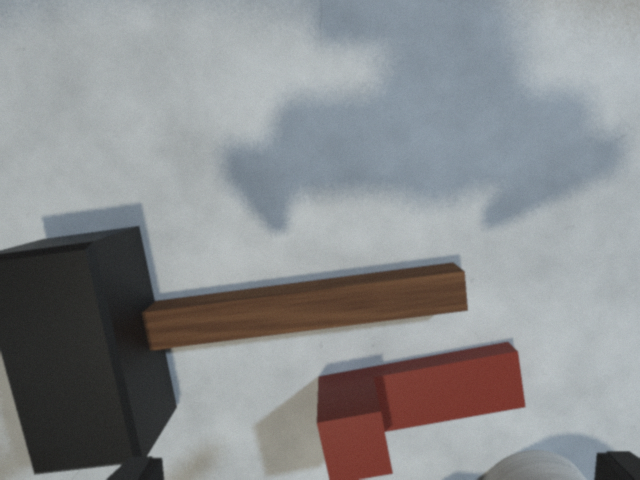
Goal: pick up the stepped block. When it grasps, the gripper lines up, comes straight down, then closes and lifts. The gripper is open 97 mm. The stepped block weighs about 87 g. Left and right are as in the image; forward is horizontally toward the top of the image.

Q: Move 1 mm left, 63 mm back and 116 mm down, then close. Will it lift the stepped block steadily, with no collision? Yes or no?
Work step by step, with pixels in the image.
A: Open fingertips: [251, 427] and [442, 425]
Their height above the table: 45 mm
Way in: clear.
The fingers overlap it by 4 mm from their tips.
Width at the pads: 33 mm
Once gripped, the pads press on it about 5° from head-on.
Weight: about 87 g
Center of mass: [393, 405], 26 mm horizontally from the middle of where it's gripped
The pads can hold that.
Answer: Yes

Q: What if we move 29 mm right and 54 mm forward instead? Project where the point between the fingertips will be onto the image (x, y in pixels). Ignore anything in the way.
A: [527, 241]

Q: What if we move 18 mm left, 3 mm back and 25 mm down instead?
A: [303, 421]

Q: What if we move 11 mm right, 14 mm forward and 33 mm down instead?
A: [401, 353]

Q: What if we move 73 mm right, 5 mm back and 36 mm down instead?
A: [601, 410]

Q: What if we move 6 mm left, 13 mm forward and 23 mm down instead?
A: [346, 372]

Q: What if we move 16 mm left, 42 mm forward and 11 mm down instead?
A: [309, 283]
